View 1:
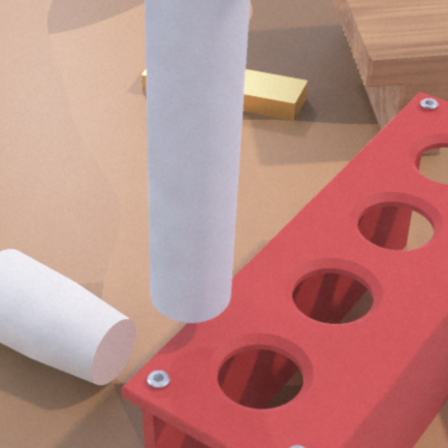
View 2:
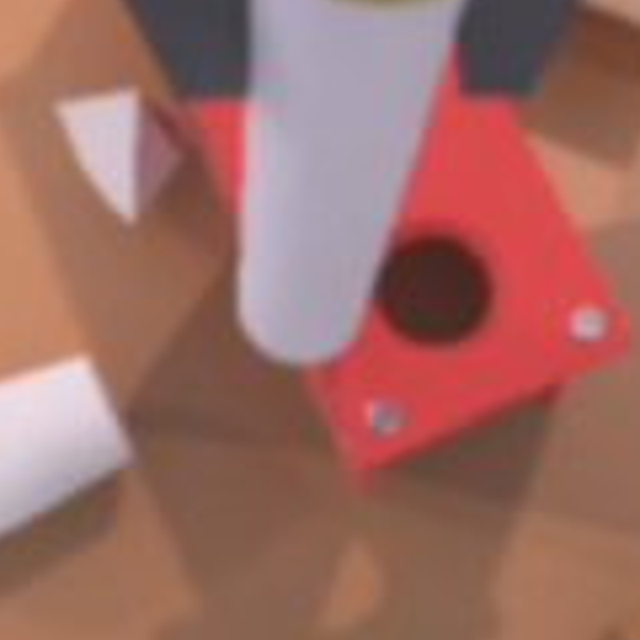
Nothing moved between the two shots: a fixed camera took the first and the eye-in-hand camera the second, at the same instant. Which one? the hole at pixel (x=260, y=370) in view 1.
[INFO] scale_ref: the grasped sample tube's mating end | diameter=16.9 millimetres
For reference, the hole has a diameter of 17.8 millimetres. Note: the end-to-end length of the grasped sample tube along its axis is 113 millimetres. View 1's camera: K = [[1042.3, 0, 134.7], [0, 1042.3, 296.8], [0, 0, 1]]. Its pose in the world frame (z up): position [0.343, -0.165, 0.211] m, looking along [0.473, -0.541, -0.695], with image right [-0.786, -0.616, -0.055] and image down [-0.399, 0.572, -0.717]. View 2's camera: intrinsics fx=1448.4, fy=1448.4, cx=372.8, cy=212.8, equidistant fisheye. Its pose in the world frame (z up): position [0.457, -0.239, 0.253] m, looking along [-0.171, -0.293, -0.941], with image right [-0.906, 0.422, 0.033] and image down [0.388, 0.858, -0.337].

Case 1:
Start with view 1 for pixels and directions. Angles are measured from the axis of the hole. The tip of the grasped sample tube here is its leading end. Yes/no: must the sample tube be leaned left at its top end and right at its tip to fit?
yes

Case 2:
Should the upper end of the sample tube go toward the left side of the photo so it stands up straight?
Yes

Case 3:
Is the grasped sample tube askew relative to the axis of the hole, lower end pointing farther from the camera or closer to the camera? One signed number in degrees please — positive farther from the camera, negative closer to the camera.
3

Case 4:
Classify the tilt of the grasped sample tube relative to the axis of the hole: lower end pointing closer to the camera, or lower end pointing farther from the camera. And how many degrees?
3° farther

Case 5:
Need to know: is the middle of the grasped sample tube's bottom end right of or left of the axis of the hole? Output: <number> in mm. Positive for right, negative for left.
-14.6

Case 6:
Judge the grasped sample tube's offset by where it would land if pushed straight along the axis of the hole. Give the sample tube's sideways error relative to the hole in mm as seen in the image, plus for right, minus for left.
-14.6 mm

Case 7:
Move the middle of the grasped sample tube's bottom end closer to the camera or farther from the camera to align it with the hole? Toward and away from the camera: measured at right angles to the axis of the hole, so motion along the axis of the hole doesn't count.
Closer

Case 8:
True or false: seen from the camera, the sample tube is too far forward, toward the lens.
False

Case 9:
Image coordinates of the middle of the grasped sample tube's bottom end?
(190, 295)

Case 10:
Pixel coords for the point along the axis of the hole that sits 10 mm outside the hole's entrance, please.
(262, 337)

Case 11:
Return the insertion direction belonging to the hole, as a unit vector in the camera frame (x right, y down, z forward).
[0.05, 0.72, 0.69]

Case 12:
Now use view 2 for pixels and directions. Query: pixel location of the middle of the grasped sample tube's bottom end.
(300, 306)

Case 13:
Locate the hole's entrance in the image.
(434, 286)

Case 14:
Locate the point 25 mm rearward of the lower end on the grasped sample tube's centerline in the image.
(310, 250)

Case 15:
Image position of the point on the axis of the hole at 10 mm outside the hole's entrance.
(439, 265)

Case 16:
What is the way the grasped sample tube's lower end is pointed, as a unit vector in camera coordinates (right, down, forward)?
[-0.10, 0.34, 0.94]

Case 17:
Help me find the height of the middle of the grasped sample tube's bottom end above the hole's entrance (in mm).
7.8

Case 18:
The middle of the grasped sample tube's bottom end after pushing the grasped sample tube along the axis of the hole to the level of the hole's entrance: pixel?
(301, 321)

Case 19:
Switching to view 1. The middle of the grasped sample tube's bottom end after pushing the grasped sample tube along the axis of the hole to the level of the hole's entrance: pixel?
(191, 321)

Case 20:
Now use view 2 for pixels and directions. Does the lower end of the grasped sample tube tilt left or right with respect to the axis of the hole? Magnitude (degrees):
4° left
